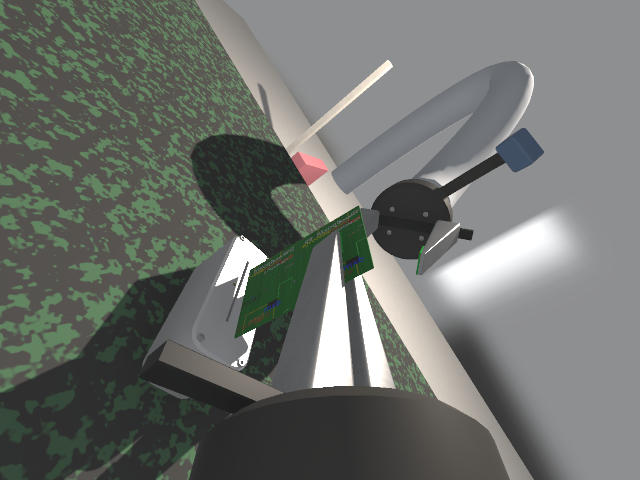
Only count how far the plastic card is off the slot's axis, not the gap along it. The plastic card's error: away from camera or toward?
Toward the camera.
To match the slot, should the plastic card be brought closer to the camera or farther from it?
Farther
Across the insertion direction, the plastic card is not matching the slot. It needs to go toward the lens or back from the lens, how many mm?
Back from the lens, 9.9 mm.
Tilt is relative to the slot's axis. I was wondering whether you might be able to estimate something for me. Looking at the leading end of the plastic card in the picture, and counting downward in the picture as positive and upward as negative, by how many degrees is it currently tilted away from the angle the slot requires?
-4°
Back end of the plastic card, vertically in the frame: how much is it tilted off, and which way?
4°, down
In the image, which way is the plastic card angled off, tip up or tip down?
Tip up
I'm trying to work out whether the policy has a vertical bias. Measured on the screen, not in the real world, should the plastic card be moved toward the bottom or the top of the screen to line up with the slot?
Top
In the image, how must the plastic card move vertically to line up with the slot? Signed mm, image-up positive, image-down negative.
+7.9 mm
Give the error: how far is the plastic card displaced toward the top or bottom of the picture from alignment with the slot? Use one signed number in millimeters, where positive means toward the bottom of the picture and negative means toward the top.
+7.9 mm
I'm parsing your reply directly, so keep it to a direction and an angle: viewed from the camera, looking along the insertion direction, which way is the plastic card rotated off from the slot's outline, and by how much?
counterclockwise 4°
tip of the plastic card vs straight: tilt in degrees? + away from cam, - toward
-3°
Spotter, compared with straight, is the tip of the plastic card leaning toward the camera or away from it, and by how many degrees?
Toward the camera, 3°
